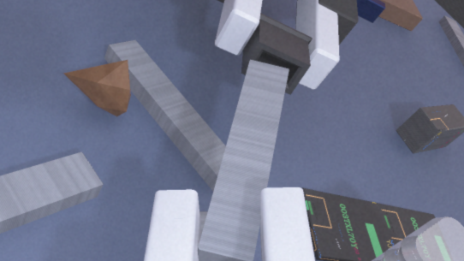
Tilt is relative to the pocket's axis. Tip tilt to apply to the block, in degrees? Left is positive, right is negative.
+8°
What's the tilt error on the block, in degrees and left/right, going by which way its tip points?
8° right
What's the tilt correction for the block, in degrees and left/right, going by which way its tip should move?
8° left
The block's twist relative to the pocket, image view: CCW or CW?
CCW
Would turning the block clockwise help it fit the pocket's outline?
Yes.
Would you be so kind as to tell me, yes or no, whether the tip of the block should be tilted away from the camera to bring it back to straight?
Yes
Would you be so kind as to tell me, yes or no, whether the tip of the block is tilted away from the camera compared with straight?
No
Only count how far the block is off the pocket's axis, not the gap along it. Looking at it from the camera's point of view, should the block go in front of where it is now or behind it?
behind
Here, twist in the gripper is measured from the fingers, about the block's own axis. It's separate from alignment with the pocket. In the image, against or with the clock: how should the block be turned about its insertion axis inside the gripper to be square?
against the clock
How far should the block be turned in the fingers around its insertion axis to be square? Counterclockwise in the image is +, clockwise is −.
9°
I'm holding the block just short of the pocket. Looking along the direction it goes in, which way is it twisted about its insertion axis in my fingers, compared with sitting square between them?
Clockwise
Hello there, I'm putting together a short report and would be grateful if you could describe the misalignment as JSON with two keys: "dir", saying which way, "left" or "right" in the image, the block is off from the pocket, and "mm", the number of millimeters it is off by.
{"dir": "left", "mm": 3}
